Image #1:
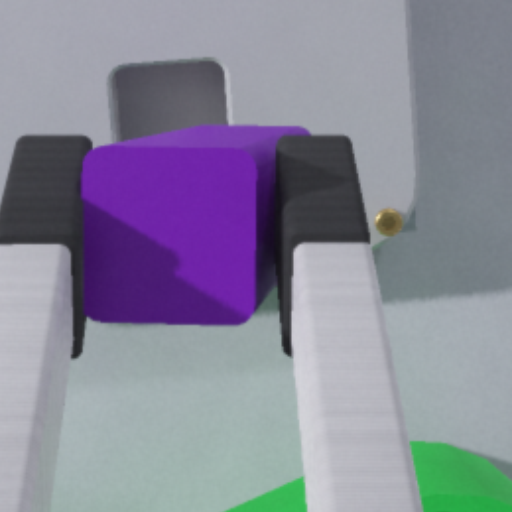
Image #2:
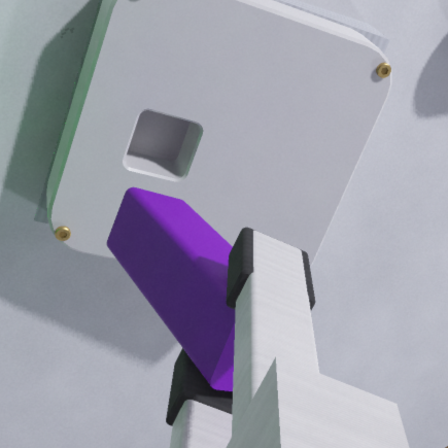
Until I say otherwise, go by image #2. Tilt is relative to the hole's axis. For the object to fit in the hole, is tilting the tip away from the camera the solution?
No
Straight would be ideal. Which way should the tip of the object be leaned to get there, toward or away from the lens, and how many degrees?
Toward the lens, 1.8°
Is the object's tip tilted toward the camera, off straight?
No.
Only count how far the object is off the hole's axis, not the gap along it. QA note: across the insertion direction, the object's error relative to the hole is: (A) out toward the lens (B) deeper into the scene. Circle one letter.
B
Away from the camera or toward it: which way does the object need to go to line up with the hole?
toward
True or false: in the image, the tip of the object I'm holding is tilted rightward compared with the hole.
False
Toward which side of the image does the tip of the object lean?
Left
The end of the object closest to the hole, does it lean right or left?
It leans left.
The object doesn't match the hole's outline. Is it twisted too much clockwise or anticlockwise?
clockwise
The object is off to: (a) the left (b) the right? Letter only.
a
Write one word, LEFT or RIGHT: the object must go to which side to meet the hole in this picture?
RIGHT
